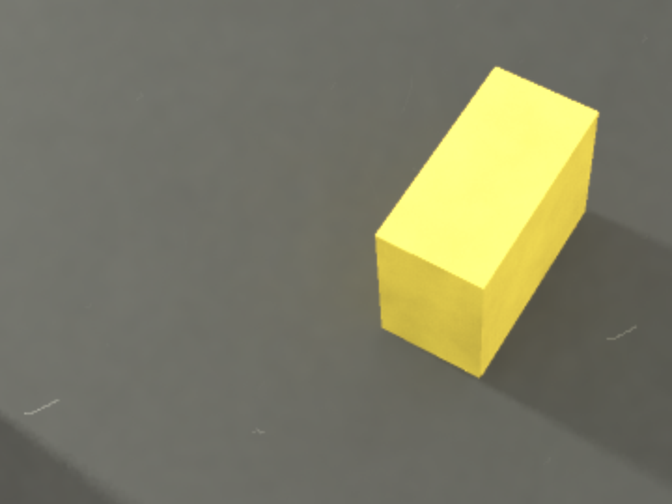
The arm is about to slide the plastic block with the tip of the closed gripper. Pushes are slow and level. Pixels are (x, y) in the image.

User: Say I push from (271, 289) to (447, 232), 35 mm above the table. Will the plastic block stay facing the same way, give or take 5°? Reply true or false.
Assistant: false
